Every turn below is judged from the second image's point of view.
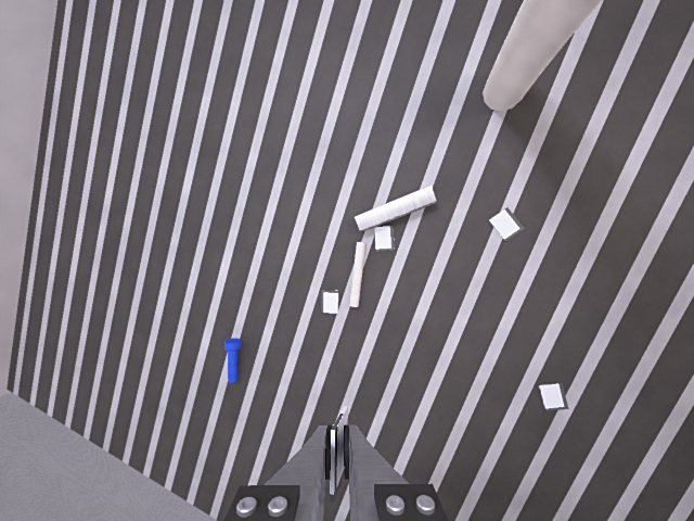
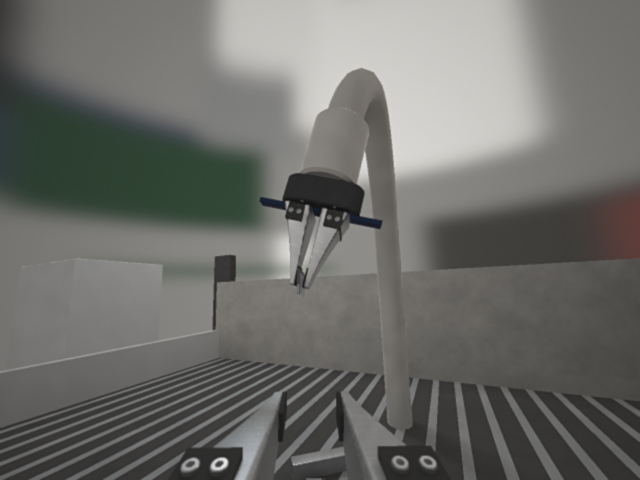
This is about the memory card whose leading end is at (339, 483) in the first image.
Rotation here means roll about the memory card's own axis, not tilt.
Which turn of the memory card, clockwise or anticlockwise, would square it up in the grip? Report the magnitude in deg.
15.5° clockwise

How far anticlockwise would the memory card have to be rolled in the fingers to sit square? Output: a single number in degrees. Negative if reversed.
-15.5

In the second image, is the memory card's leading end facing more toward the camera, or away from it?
Toward
